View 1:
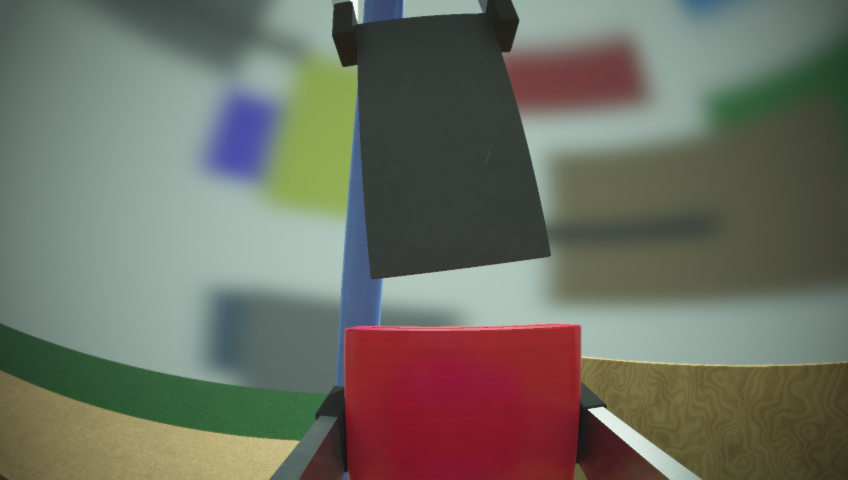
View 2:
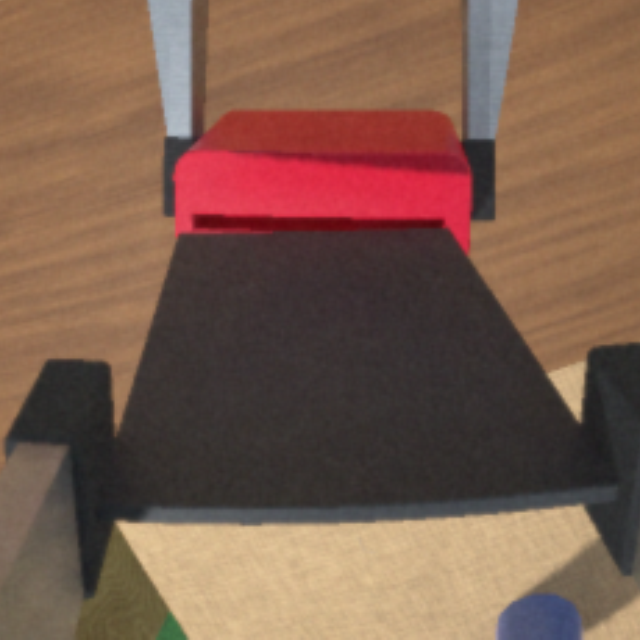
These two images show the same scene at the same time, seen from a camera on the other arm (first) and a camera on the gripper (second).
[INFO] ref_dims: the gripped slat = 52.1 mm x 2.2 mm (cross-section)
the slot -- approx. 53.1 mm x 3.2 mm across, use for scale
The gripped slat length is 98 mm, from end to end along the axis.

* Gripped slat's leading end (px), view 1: (463, 268)
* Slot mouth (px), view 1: (465, 327)
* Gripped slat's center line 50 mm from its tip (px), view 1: (439, 114)
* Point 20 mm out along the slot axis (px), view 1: (464, 258)
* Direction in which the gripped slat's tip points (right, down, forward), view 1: [0.12, 0.97, -0.20]
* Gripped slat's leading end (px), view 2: (314, 236)
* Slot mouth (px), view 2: (317, 225)
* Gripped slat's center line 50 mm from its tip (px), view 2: (332, 334)
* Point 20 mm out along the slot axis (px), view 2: (310, 254)
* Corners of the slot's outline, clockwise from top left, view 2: (192, 214), (444, 218), (444, 233), (193, 228)
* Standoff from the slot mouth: 16.8 mm
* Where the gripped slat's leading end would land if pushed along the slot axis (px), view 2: (320, 213)
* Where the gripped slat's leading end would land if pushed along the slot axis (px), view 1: (463, 328)
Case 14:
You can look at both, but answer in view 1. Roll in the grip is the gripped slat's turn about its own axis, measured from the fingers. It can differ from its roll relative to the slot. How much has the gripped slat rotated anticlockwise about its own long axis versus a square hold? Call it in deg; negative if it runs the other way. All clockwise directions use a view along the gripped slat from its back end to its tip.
0
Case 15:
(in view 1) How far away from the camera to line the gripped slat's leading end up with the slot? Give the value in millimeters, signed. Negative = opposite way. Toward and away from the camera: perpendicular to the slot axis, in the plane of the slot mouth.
2.7
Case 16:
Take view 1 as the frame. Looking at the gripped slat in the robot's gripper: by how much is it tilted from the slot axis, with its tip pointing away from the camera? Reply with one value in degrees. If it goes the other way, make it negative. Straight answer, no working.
1
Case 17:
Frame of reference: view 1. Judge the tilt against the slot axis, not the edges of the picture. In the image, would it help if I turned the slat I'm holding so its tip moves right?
No
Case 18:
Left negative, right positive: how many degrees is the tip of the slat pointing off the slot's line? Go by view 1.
7°
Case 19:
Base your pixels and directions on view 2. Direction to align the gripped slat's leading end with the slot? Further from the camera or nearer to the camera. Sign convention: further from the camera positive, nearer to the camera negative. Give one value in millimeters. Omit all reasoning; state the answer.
2.7
